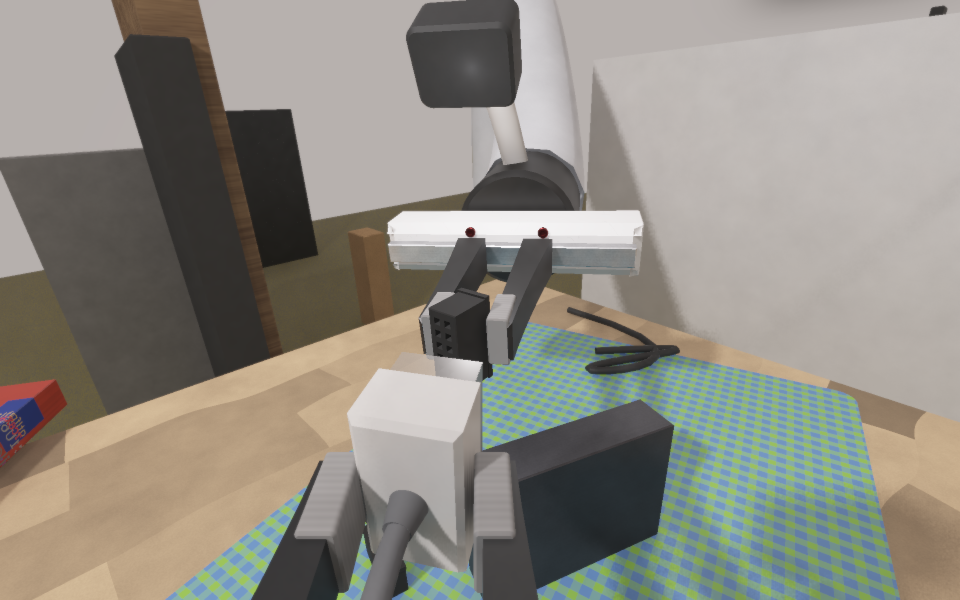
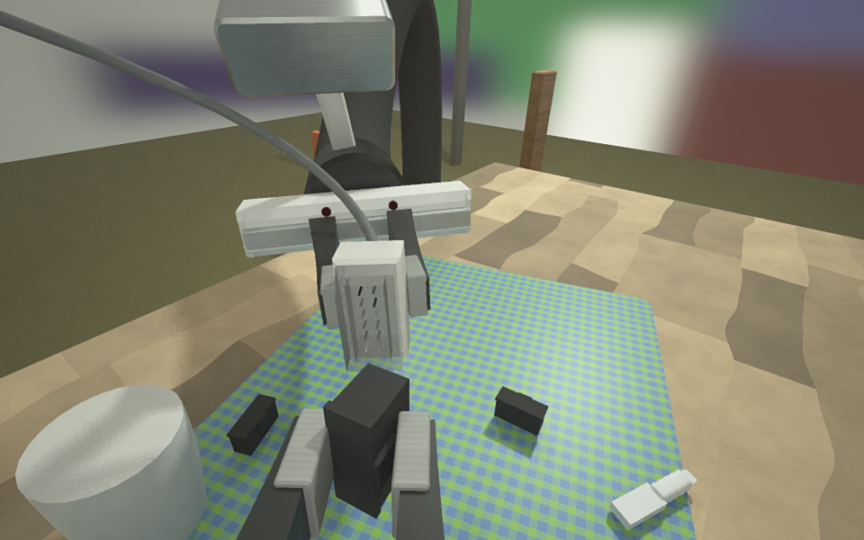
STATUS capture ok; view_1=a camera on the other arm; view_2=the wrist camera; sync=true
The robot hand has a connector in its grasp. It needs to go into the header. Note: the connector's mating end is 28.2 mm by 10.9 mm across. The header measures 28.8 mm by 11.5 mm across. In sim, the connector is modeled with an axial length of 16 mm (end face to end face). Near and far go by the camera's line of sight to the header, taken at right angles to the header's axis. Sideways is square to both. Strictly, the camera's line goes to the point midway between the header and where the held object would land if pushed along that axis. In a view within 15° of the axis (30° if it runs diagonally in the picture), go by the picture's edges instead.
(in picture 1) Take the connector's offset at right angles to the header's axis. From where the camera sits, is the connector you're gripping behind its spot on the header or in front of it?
Behind
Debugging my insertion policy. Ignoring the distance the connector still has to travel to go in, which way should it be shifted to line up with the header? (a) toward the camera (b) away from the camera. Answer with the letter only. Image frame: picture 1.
a
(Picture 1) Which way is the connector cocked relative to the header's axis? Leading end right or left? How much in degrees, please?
Left, 24°
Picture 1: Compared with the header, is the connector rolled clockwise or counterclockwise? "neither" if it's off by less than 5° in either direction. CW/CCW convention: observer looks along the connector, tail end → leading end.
neither
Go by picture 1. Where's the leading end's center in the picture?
(444, 353)
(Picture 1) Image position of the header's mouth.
(444, 419)
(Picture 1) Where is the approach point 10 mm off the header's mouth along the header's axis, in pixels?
(455, 392)
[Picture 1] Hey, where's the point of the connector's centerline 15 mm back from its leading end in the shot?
(475, 333)
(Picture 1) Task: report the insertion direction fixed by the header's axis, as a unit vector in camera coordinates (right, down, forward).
[-0.22, 0.45, -0.87]
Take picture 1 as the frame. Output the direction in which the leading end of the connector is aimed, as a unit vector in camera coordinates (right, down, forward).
[-0.62, 0.35, -0.70]
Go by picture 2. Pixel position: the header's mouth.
(368, 326)
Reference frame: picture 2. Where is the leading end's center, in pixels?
(390, 413)
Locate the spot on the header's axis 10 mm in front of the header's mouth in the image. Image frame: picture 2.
(363, 346)
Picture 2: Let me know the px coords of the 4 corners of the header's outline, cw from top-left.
(344, 286), (383, 285), (390, 362), (355, 363)
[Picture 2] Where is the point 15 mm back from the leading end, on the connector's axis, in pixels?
(354, 462)
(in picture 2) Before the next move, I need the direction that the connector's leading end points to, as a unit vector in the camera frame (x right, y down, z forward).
[0.44, -0.42, 0.79]
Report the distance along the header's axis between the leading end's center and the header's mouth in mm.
32 mm
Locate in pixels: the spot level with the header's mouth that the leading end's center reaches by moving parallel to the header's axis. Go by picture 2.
(400, 336)
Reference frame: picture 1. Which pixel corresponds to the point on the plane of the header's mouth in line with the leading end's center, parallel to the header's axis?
(407, 425)
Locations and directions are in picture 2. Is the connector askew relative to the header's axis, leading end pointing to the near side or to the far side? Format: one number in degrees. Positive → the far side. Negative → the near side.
-7
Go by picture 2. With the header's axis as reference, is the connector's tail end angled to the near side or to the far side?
Far side
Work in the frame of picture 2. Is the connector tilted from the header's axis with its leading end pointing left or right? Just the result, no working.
Right
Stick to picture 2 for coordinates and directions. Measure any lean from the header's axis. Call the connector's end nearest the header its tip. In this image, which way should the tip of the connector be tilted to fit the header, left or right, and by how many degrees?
Left, 25 degrees
